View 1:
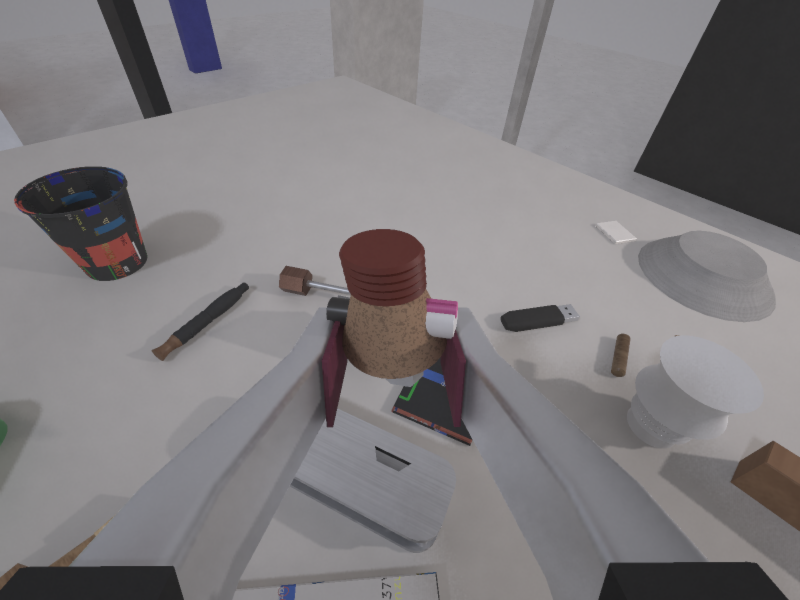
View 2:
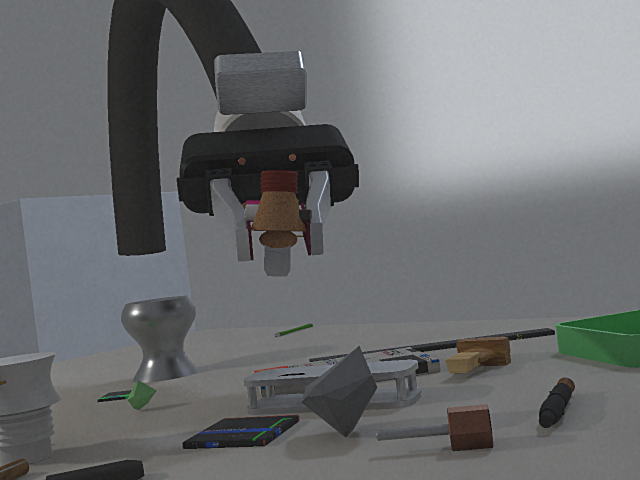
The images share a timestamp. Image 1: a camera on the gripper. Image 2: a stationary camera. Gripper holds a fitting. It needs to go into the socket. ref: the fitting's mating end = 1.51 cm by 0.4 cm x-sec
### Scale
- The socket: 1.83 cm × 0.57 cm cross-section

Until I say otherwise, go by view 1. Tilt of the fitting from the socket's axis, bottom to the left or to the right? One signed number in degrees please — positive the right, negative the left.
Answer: +8

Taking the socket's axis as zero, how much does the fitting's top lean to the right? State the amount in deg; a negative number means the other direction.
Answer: -8

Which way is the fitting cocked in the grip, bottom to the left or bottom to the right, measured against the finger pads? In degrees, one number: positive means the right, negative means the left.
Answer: +6

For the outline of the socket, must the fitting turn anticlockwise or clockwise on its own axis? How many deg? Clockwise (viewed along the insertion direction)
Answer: Clockwise, 11°

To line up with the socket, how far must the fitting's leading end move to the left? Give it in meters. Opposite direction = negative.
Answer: +0.0017

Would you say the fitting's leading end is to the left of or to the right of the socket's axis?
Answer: Right

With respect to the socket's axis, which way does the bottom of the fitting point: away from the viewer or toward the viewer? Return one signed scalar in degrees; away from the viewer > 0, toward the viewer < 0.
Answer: +1

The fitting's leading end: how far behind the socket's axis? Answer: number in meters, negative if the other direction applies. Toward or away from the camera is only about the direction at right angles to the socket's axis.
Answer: +0.0041

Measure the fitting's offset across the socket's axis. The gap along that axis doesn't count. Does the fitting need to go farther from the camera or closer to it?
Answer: Closer to the camera, by 4.1 mm.

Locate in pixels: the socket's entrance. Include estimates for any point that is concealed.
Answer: (390, 460)

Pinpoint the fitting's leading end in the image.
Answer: (401, 382)

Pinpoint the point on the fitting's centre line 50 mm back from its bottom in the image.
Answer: (385, 276)

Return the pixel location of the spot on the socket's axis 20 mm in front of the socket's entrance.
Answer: (391, 440)

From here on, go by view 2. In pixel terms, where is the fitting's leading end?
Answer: (277, 276)

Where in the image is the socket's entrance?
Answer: (293, 374)

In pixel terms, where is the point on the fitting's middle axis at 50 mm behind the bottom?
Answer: (279, 188)

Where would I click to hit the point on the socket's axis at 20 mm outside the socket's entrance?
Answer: (289, 339)

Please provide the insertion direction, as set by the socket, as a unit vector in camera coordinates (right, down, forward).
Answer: [0.12, 0.99, 0.00]

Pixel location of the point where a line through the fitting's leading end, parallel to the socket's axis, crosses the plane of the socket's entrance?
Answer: (290, 376)

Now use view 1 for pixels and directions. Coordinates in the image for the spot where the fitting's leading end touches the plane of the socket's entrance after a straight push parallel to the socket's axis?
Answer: (394, 451)

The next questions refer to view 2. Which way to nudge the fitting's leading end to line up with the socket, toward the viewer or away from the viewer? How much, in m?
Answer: Away, 0.0040 m

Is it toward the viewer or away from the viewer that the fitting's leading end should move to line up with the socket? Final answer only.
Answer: Away
